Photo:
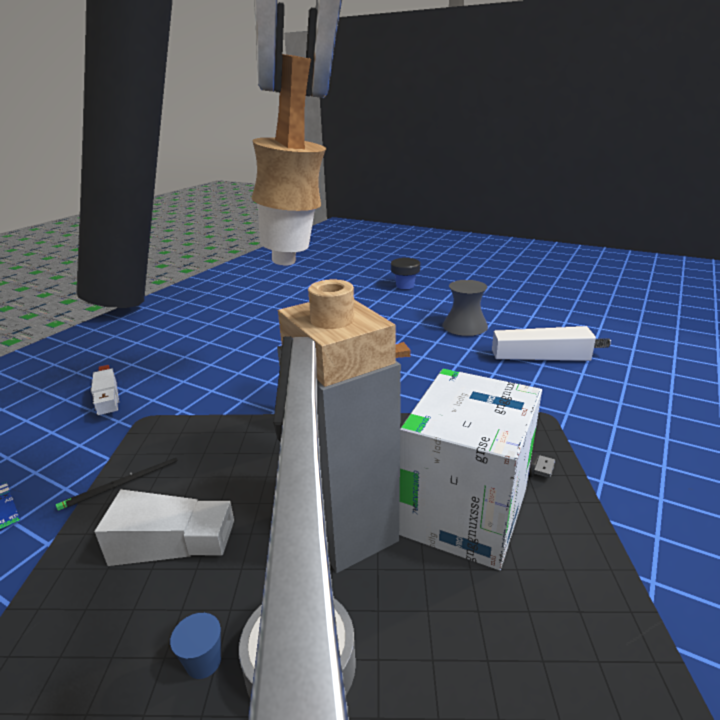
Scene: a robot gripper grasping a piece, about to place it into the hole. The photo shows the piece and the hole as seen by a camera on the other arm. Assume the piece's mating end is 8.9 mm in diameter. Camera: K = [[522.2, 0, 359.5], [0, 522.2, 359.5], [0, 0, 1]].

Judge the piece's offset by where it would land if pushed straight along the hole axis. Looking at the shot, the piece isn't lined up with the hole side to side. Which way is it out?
Left
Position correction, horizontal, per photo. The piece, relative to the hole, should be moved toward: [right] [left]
Right
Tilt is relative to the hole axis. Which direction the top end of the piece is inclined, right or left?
It is inclined to the right.
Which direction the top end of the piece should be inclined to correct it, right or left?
It should be inclined to the left.
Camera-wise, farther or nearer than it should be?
Farther
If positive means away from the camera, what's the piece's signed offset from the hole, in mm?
+4 mm
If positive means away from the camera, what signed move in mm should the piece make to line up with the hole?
-4 mm
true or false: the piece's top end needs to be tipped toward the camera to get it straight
false
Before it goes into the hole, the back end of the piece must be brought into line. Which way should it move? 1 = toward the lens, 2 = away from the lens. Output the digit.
2
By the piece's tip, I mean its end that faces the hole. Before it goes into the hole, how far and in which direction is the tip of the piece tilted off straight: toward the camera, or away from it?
3° away from the camera
